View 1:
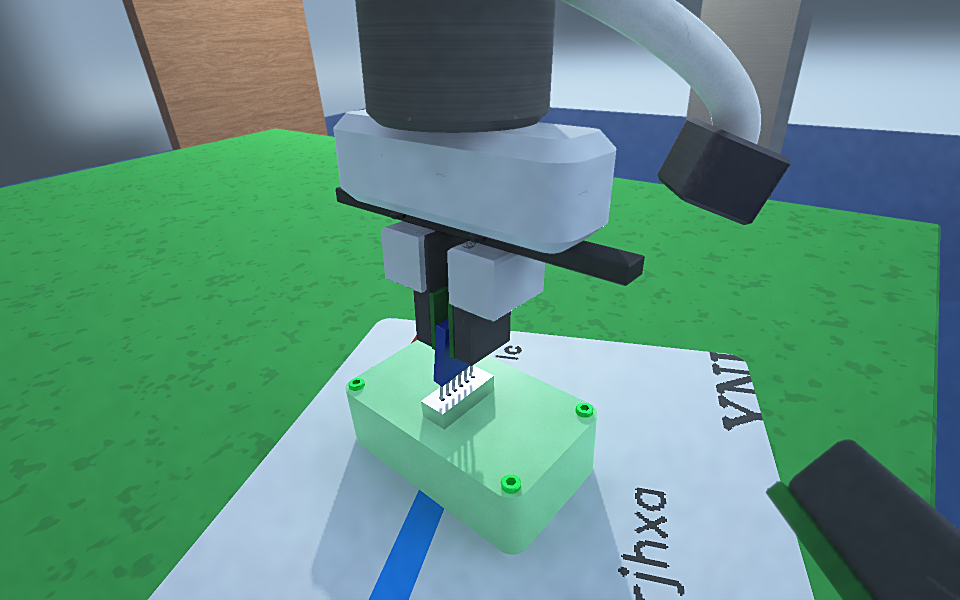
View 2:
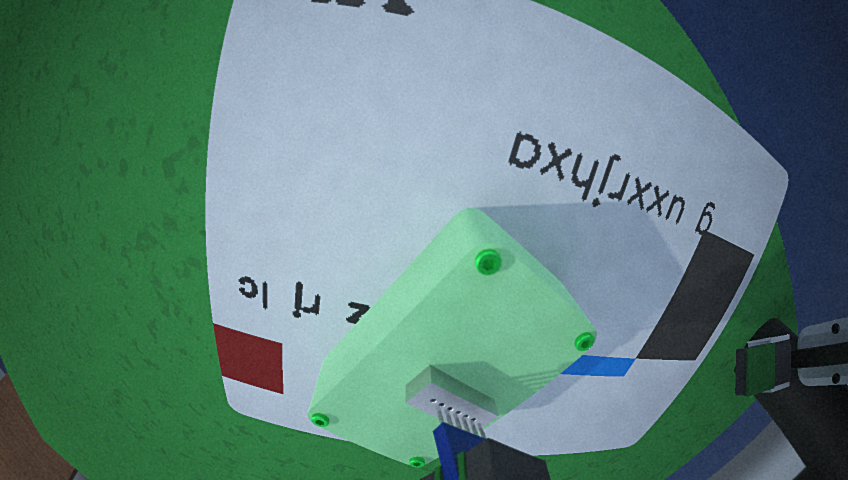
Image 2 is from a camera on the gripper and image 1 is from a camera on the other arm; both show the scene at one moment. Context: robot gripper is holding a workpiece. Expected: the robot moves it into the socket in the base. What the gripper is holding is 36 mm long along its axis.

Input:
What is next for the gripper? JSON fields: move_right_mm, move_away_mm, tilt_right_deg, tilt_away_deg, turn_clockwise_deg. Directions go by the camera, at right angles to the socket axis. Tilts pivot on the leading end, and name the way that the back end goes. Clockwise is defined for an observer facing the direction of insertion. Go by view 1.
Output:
{"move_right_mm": 0.8, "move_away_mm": 1.3, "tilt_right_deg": -7, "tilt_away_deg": 8, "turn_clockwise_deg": 2}
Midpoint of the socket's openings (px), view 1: [458, 387]
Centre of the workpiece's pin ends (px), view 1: [456, 386]
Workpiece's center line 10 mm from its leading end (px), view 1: [457, 368]
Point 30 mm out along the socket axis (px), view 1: [452, 324]
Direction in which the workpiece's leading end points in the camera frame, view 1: [-0.09, 0.80, 0.59]
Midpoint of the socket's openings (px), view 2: [454, 411]
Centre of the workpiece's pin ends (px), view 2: [459, 416]
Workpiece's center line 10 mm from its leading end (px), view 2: [466, 438]
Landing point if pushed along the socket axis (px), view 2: [458, 412]
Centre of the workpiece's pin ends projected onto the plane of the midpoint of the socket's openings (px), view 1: [456, 390]

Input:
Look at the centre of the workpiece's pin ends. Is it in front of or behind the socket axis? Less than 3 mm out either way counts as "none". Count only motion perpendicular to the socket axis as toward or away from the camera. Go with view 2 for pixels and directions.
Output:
none

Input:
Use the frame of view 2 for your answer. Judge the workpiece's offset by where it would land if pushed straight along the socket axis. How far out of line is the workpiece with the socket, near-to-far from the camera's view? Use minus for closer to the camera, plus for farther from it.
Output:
+0.8 mm
